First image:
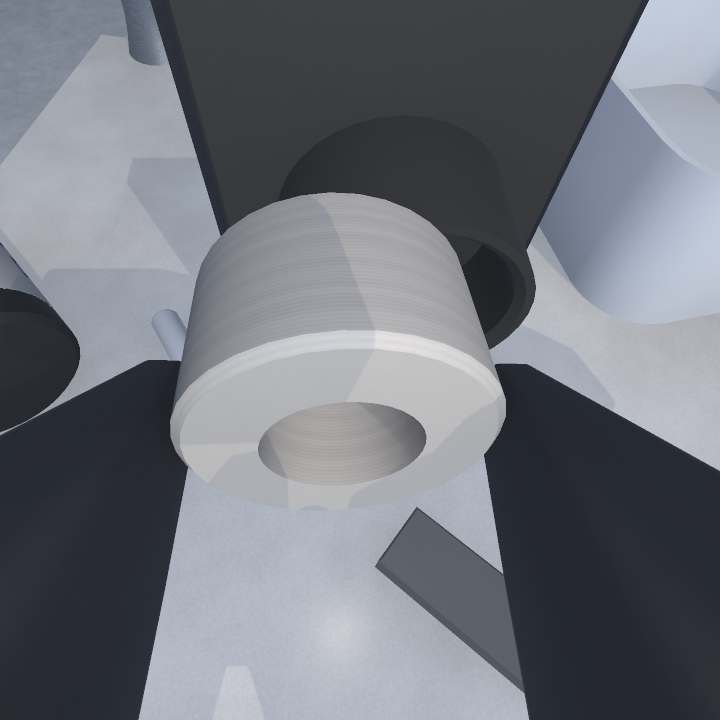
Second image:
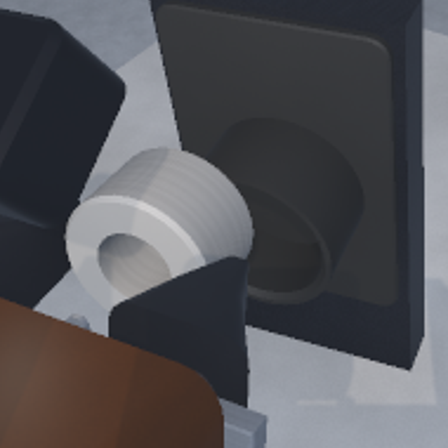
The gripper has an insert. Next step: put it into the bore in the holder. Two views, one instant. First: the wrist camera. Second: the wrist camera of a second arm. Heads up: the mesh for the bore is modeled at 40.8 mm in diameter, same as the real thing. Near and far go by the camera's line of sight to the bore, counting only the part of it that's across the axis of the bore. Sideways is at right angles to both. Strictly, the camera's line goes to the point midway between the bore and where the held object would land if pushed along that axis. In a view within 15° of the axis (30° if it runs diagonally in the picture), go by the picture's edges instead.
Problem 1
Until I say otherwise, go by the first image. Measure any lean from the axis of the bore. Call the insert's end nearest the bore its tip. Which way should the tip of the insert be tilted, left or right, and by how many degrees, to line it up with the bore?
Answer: Right, 2 degrees
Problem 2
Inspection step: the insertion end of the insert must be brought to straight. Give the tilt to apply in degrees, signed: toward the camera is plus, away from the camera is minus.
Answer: 9°
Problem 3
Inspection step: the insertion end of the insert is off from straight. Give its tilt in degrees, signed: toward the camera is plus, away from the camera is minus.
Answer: -9°
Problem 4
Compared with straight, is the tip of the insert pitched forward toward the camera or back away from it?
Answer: The tip is pitched back away from the camera.
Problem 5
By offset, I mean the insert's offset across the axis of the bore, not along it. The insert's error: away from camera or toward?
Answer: Toward the camera.
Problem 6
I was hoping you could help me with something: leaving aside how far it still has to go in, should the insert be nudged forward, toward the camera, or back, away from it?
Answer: back
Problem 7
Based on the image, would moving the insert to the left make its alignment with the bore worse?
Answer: Yes
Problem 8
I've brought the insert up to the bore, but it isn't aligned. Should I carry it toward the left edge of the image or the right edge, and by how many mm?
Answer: The right edge, 11.6 mm
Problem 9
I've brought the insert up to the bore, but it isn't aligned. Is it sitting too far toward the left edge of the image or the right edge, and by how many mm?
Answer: The left edge, 11.6 mm
